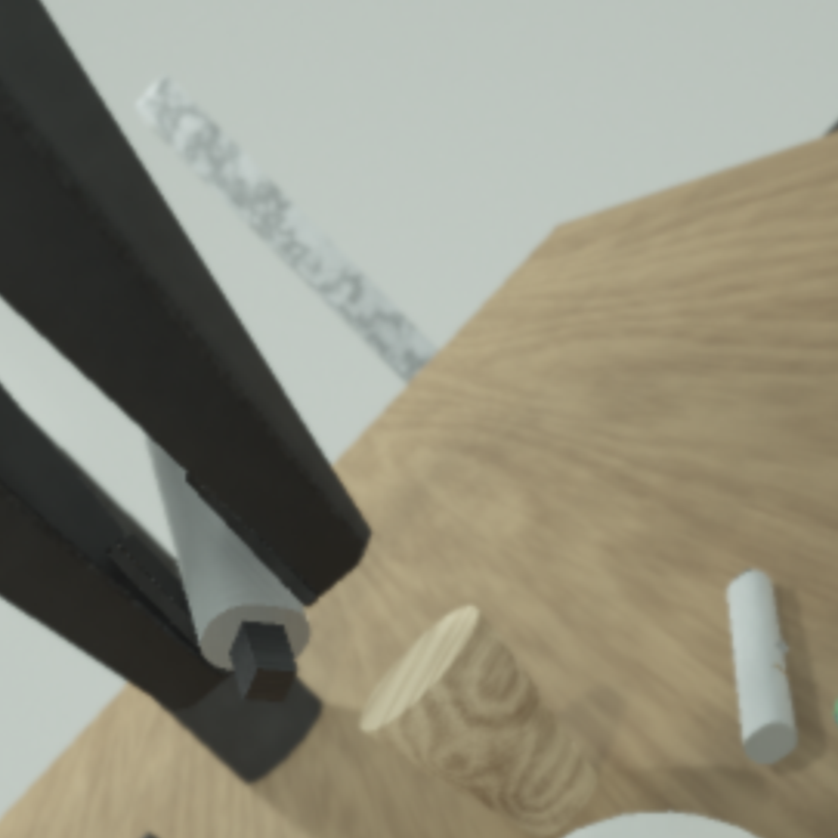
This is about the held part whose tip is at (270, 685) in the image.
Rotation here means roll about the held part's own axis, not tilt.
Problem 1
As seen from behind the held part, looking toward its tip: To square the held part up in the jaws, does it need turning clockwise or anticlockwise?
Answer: anticlockwise
